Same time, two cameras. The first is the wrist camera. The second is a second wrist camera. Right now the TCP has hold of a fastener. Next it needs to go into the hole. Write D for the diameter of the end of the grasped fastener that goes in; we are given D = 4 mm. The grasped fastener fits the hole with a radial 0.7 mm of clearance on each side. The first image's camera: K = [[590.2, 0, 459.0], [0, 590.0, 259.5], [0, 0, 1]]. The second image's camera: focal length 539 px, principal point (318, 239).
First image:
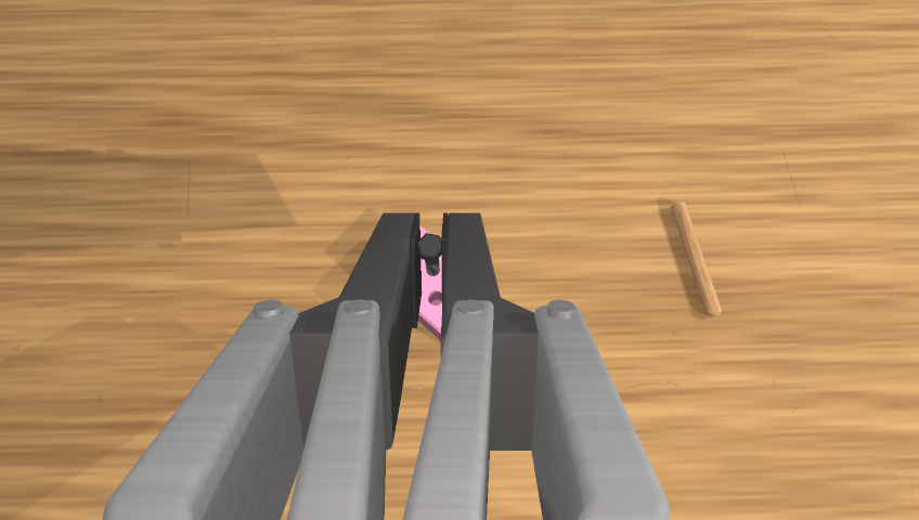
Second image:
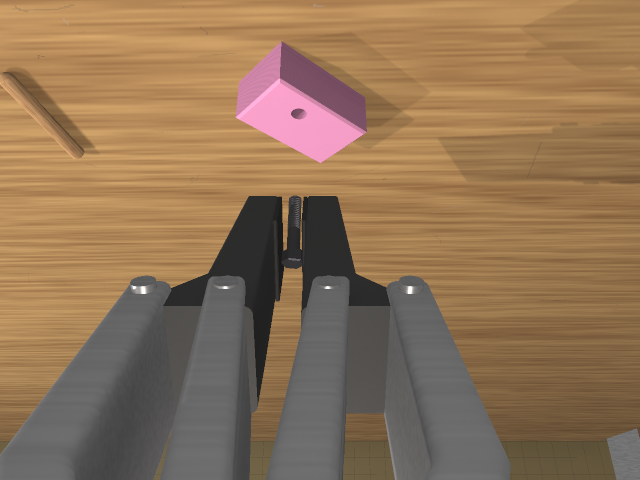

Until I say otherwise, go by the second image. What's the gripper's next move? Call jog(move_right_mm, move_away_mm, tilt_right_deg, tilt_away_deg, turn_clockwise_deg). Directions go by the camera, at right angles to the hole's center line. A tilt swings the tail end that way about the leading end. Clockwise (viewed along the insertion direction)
jog(0.5, 0.0, 0, 0, 0)

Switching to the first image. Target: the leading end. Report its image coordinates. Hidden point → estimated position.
(433, 270)

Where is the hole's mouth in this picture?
(435, 298)

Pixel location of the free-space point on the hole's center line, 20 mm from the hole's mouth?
(433, 282)

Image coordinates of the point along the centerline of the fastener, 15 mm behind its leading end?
(431, 254)

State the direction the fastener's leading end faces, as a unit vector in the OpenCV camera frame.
[-0.01, 0.30, 0.95]

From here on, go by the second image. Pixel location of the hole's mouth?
(298, 113)

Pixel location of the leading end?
(295, 198)

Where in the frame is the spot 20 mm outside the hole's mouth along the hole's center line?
(297, 161)

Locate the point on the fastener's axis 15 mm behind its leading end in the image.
(293, 241)

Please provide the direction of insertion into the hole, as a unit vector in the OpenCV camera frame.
[0.00, -0.88, 0.48]

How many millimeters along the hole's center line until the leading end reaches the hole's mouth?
34 mm

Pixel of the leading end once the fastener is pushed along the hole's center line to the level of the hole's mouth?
(297, 113)

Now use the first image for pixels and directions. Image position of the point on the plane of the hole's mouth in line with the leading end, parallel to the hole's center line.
(436, 298)
